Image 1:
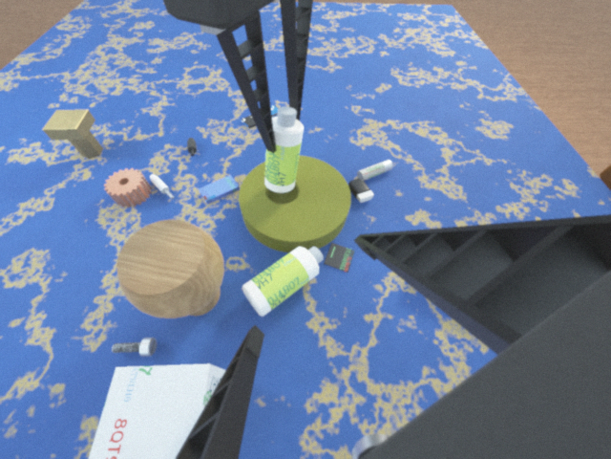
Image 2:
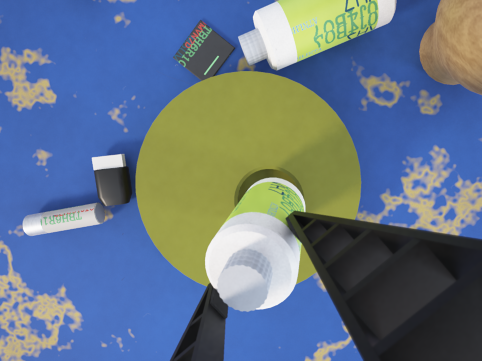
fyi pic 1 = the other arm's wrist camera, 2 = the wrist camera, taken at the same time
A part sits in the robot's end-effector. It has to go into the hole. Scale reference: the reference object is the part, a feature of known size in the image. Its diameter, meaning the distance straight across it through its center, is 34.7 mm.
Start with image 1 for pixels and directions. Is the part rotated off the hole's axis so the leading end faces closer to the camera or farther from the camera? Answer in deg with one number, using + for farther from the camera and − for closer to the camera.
-9.8
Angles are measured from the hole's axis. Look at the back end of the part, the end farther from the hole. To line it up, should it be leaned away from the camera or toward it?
Toward it
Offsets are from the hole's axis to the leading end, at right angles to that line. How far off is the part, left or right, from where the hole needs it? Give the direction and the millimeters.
2.9 mm left
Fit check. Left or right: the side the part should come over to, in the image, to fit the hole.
Right
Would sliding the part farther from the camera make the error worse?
Yes
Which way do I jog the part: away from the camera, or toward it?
toward
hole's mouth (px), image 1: (282,190)
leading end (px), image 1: (279,184)
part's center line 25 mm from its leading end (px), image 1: (281,165)
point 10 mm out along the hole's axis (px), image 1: (282,185)
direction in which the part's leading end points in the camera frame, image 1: [-0.13, 0.67, 0.73]
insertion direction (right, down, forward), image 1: [-0.02, 0.53, 0.85]
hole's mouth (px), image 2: (268,200)
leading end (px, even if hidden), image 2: (274,206)
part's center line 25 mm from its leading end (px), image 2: (267,223)
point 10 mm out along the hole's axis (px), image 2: (269,203)
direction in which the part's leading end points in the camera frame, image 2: [0.22, -0.25, 0.94]
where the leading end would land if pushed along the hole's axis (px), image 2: (273,203)
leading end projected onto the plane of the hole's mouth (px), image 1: (279,190)
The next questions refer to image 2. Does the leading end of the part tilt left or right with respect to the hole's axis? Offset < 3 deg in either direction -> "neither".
right
